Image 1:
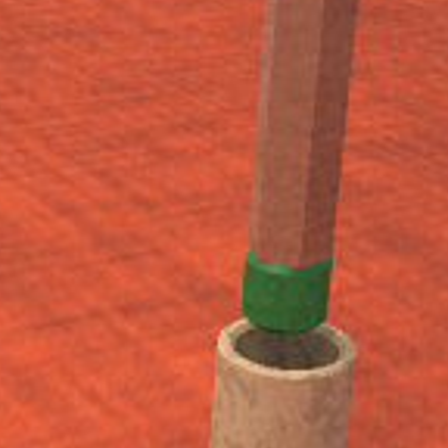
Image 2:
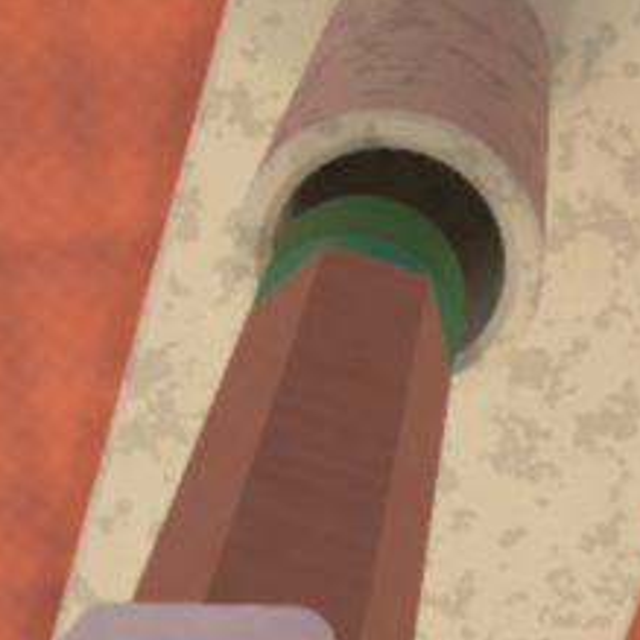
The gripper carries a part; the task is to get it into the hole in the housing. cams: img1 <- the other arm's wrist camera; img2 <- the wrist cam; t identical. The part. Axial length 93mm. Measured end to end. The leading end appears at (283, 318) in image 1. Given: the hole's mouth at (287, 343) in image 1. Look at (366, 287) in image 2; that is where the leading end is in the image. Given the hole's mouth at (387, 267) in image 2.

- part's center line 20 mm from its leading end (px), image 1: (296, 166)
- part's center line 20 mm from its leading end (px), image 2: (330, 418)
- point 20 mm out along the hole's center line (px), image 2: (357, 391)
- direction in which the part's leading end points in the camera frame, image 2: [0.01, -0.44, 0.90]
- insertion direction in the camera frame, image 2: [0.01, -0.44, 0.90]
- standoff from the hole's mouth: 3 mm
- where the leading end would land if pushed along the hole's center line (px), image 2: (370, 271)
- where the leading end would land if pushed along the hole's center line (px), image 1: (281, 340)

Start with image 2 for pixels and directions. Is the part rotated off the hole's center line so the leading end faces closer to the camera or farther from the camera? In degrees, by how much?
0 deg

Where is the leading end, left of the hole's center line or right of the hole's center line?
left

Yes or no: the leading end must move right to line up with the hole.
yes

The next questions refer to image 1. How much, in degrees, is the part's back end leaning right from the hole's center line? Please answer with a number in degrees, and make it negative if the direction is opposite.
0
